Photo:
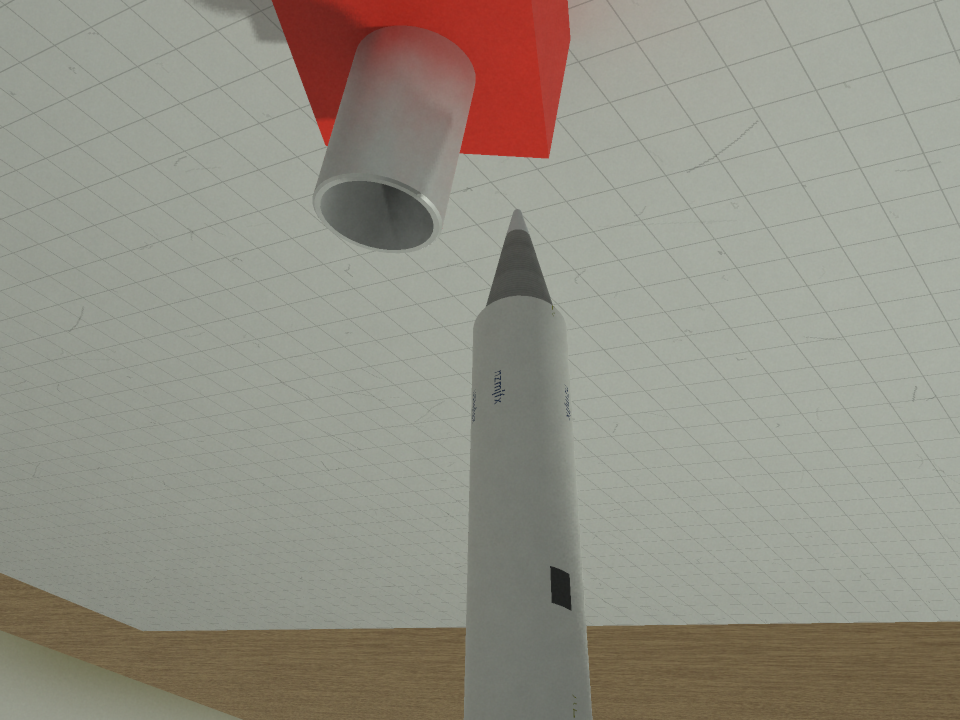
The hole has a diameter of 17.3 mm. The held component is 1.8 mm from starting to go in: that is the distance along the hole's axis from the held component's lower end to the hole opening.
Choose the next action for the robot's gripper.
Tilt the held component's rear end 6 degrees left and 20 degrees farther from the camera, pivoting on its leading end. Shift the held component 20 mm left and 12 mm farther from the camera. Then guide it straight in.
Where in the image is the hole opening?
[376, 216]
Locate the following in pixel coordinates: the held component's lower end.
[517, 212]
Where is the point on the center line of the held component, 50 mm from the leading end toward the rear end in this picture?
[522, 484]
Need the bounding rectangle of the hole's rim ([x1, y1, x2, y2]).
[320, 180, 433, 250]
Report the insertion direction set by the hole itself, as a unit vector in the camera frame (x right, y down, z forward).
[0.17, -0.87, 0.46]
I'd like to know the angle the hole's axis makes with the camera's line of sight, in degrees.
57 degrees
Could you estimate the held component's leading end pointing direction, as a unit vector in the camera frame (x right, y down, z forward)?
[0.01, -0.68, 0.73]
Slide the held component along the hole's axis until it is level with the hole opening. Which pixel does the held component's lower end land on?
[519, 202]
